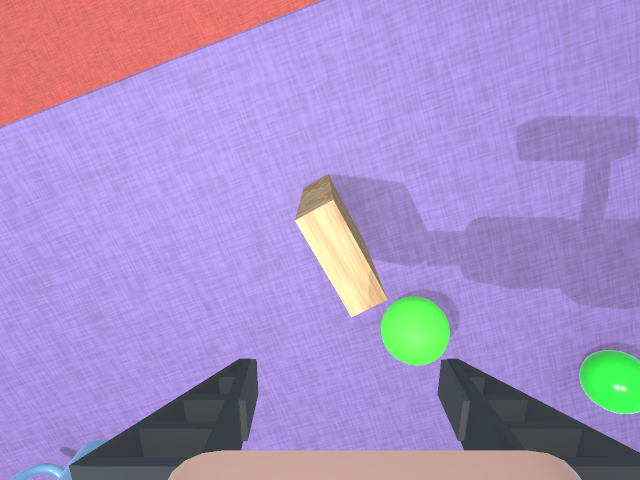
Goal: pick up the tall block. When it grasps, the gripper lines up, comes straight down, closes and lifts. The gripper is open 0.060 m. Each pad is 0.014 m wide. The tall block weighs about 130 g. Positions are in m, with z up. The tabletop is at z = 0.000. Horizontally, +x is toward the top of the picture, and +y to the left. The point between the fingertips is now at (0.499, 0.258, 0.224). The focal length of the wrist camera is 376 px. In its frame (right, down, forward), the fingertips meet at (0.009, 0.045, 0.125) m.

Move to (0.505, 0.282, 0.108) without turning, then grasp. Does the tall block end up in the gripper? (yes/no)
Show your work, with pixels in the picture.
Open fingertips: (248, 249) and (344, 249)
Their height above the table: 0.108 m
Way in: a finger hits the tall block at (349, 247).
Answer: no
